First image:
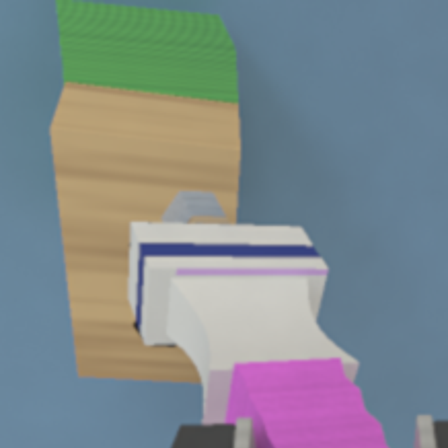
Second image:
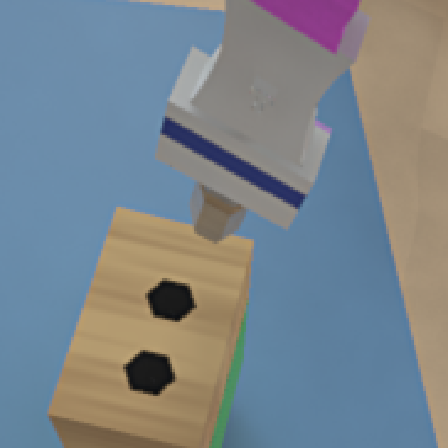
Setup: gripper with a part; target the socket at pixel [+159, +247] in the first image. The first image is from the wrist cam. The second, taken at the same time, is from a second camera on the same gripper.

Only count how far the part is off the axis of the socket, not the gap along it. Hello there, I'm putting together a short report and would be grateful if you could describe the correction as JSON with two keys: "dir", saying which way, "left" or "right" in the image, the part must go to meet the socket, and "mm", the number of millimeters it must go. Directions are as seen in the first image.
{"dir": "left", "mm": 4.9}
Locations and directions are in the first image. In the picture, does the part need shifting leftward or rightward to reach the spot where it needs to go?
It needs shifting leftward.
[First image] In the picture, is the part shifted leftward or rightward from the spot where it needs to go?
It's shifted rightward.
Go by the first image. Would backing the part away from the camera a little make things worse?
No
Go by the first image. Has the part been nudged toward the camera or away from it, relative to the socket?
Toward it
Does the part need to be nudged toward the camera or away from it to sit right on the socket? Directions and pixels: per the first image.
Away from it
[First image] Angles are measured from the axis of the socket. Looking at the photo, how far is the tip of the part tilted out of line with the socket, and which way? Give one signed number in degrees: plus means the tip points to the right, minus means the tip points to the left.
-15.2°
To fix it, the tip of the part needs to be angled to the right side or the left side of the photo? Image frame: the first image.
It needs to be angled to the right side.
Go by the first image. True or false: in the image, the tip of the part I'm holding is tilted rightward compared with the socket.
False
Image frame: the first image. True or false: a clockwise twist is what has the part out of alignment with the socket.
True
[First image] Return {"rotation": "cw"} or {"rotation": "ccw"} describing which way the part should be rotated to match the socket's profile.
{"rotation": "ccw"}
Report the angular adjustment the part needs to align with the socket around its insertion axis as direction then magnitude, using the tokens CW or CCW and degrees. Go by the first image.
CCW 4.1
